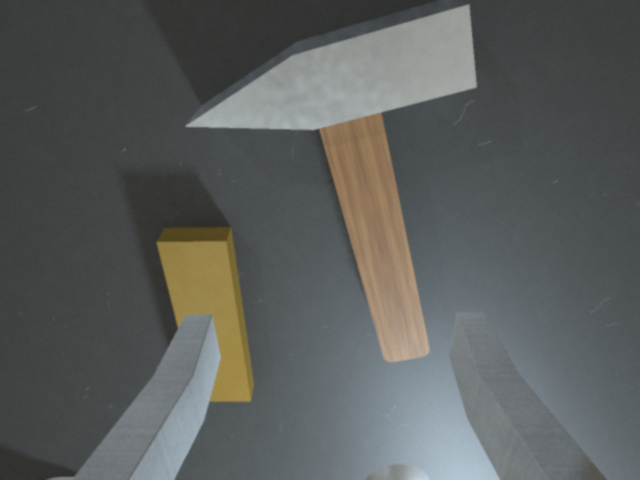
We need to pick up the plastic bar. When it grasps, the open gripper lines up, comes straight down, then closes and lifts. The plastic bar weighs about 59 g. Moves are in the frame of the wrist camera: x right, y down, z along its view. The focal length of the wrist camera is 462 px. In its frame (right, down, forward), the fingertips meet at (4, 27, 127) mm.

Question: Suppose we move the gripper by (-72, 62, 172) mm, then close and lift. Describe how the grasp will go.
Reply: It's held firmly, and lifts cleanly.

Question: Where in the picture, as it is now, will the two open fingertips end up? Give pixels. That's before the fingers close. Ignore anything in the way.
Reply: (164, 376) and (264, 376)
